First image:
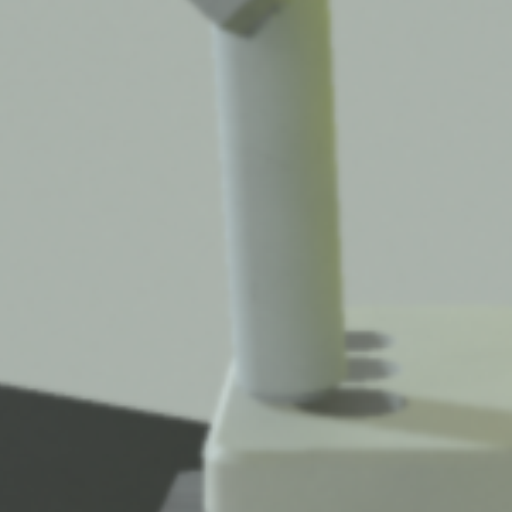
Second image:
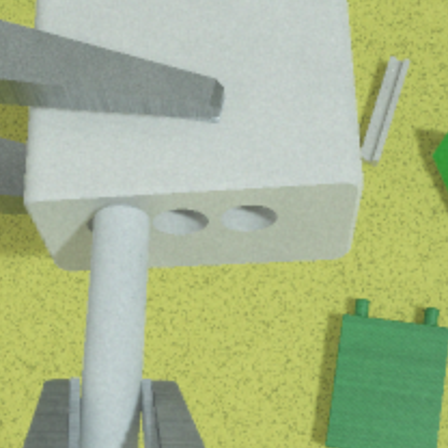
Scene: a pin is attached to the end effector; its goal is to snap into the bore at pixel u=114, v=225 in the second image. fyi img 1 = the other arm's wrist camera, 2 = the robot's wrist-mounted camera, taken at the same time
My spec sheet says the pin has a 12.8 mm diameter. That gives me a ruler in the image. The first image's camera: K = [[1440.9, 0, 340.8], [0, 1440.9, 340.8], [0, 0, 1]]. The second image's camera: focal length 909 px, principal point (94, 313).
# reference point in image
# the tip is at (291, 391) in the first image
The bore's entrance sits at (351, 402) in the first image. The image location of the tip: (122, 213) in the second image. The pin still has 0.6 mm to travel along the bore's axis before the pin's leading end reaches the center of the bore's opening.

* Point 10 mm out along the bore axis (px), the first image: (350, 315)
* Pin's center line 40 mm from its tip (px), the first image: (272, 37)
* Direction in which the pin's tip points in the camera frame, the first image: [0.04, 0.97, 0.26]
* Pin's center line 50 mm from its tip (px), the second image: (108, 426)
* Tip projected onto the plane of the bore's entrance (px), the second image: (122, 211)
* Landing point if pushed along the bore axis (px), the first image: (291, 395)
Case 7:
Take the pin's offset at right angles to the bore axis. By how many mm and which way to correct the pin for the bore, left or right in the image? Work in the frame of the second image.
1.9 mm left
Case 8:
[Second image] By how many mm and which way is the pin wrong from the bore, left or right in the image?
1.9 mm right
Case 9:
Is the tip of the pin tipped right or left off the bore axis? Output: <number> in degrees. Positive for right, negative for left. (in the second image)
2
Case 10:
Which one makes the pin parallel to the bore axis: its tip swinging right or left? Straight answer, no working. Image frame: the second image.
Left
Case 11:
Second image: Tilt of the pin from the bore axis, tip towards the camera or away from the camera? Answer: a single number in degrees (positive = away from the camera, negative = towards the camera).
2
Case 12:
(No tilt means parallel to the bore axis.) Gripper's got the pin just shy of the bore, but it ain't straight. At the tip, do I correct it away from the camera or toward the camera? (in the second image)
Toward
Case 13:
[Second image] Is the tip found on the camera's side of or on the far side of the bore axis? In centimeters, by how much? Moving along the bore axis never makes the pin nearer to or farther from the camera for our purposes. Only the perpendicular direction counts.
Camera's side, 0.72 cm
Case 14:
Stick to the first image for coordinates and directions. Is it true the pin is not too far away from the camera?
No
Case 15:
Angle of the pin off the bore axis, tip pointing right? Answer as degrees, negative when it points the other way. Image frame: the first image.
2
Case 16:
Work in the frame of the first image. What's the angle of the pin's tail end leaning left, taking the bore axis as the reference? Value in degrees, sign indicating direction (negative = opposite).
2
